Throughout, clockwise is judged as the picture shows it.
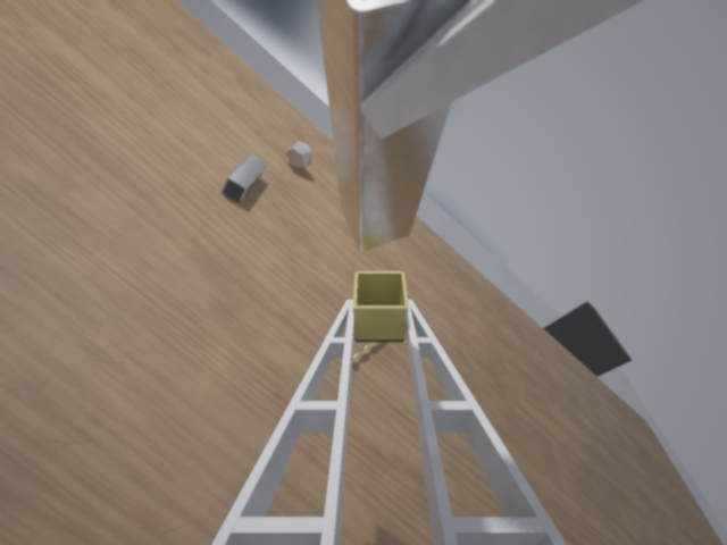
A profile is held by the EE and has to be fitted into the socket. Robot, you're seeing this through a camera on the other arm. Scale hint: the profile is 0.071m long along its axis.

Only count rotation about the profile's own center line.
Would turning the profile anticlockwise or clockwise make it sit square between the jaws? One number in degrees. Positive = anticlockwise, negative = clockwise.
-23
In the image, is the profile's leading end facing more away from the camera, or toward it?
Away
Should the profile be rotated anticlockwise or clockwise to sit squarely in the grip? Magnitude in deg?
23° clockwise
